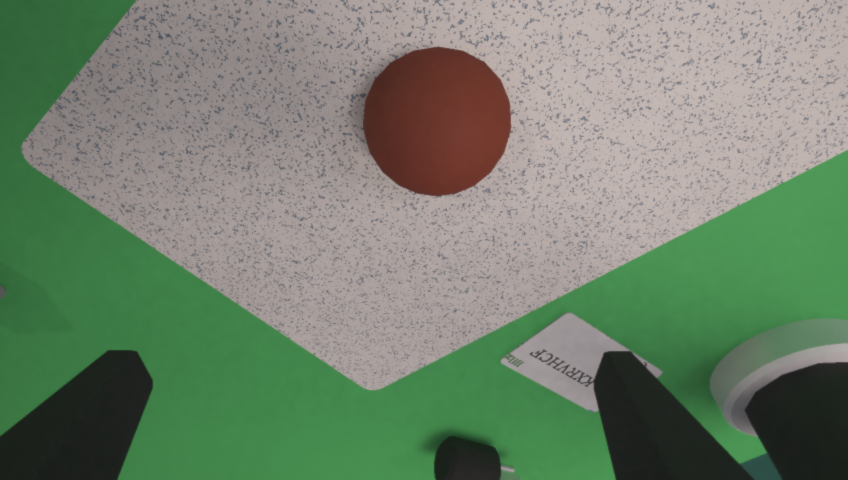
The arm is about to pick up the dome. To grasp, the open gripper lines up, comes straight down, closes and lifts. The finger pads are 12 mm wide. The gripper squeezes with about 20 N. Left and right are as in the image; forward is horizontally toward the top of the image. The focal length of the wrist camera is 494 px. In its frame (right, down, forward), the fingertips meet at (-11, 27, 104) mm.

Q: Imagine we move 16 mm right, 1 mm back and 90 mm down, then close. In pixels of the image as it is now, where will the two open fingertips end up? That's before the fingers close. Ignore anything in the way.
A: (304, 159) and (572, 160)

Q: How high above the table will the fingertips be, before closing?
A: 29 mm

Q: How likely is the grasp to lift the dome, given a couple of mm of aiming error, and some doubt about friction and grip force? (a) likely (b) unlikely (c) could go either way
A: b

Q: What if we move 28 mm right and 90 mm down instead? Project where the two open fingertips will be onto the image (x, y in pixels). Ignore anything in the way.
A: (338, 155) and (607, 157)

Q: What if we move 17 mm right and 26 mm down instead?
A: (258, 281) and (637, 283)

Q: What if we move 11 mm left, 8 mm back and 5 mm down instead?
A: (121, 370) and (538, 371)

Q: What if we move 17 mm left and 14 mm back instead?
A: (92, 404) and (511, 405)
